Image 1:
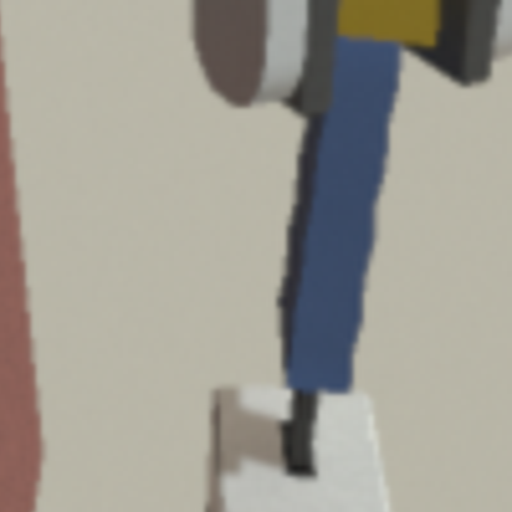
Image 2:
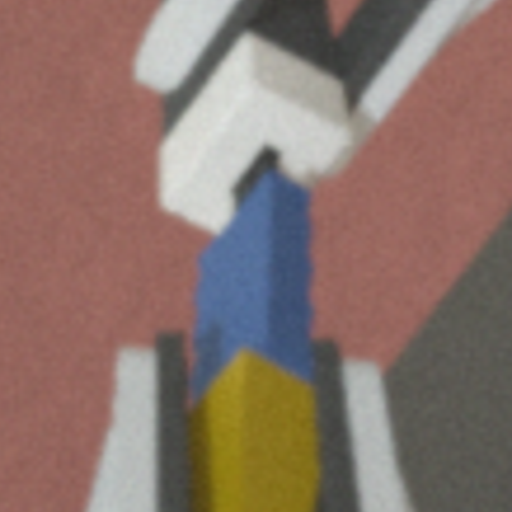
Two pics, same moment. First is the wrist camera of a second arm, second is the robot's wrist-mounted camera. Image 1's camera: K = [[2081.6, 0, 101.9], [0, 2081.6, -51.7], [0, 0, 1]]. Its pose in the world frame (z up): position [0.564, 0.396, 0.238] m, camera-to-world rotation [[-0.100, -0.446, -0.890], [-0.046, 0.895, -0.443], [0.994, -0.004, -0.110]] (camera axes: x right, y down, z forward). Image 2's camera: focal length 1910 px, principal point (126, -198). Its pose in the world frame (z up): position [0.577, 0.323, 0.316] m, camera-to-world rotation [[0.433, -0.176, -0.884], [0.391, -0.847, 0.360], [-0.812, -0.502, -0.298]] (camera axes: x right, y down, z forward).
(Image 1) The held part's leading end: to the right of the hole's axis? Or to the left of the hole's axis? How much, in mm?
0.0 mm

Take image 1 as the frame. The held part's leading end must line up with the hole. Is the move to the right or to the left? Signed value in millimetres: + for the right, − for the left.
0.0

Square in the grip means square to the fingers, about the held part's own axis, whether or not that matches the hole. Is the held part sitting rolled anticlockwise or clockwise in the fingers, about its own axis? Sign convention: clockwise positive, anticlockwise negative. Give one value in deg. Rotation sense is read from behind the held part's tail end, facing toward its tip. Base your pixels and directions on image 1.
29

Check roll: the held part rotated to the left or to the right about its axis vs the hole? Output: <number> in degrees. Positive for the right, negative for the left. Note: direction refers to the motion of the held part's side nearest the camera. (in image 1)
-1

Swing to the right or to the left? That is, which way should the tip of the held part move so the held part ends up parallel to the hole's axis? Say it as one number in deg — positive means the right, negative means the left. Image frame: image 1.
3

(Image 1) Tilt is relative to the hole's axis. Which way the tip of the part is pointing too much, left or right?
It points too much to the left.

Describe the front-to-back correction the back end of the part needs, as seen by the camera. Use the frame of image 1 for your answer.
Leaning toward the camera

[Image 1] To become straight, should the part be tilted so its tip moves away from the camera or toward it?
It should be tilted so its tip moves away from the camera.
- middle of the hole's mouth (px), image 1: (297, 448)
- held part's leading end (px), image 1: (298, 445)
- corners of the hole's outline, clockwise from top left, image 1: (282, 422), (306, 423), (313, 476), (288, 475)
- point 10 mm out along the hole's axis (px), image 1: (307, 322)
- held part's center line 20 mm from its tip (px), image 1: (336, 183)
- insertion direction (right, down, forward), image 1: [-0.03, 0.94, 0.35]
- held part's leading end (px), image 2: (255, 174)
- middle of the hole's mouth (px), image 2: (255, 172)
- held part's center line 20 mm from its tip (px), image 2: (251, 313)
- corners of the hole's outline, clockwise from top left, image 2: (266, 144), (282, 152), (245, 200), (230, 192)
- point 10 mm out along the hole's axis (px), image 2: (261, 239)
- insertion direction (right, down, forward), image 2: [0.01, -0.41, 0.91]
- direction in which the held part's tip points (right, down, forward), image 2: [0.08, -0.40, 0.91]
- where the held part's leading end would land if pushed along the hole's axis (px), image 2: (255, 173)
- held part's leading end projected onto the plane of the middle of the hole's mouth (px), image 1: (297, 448)

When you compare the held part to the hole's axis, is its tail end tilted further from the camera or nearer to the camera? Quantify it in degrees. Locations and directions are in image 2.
1° nearer
